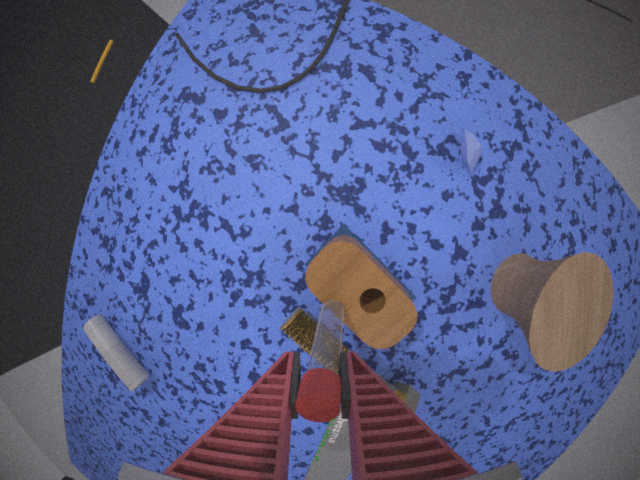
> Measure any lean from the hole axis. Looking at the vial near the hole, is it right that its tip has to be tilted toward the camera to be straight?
No
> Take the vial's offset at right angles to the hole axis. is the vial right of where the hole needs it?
no
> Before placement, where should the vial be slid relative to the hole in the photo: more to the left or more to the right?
It should be slid more to the right.
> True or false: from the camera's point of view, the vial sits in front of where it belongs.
False
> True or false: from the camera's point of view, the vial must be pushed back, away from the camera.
False
